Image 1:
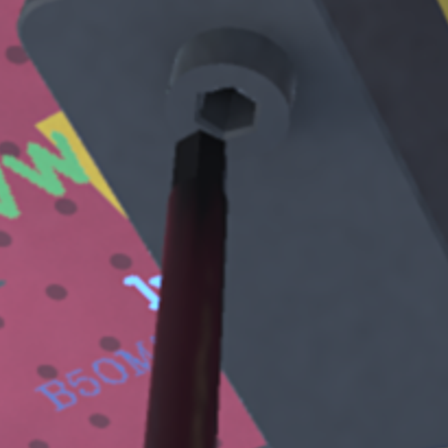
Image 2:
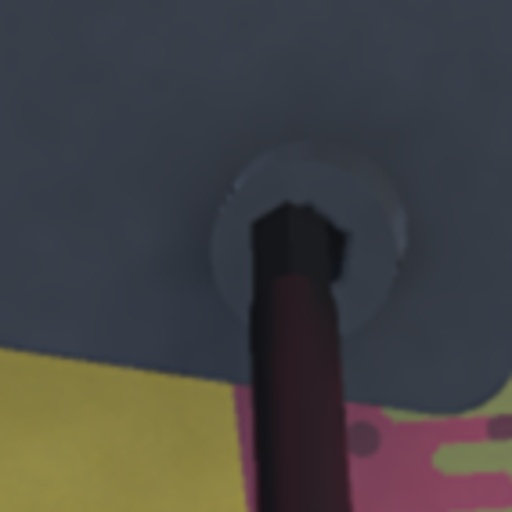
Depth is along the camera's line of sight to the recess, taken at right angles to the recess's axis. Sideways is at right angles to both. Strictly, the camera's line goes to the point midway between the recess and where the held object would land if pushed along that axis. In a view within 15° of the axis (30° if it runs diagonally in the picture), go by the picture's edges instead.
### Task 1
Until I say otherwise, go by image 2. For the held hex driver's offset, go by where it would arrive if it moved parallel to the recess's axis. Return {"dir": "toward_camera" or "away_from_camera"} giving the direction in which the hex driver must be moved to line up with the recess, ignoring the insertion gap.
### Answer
{"dir": "away_from_camera"}
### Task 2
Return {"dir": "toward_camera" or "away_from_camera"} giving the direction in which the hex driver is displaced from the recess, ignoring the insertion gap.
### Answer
{"dir": "toward_camera"}
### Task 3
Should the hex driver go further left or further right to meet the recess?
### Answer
right
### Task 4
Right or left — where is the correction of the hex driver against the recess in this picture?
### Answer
Right
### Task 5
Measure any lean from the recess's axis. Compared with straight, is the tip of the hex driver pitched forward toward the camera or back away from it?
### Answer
The tip is pitched forward toward the camera.
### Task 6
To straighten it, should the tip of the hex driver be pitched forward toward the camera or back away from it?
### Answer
The tip should be pitched back away from the camera.
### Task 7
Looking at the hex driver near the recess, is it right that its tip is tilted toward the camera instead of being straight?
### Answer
Yes
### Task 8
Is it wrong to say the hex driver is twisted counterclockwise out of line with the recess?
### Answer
No
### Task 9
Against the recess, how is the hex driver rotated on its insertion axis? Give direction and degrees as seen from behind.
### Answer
Anticlockwise 9.4°
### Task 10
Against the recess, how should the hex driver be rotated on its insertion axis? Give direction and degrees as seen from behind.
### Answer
Clockwise 9.4°
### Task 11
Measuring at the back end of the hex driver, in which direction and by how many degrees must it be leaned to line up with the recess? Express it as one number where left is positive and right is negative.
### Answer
+13.7°
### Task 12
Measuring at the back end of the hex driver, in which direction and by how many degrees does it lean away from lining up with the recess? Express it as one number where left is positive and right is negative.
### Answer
-13.7°
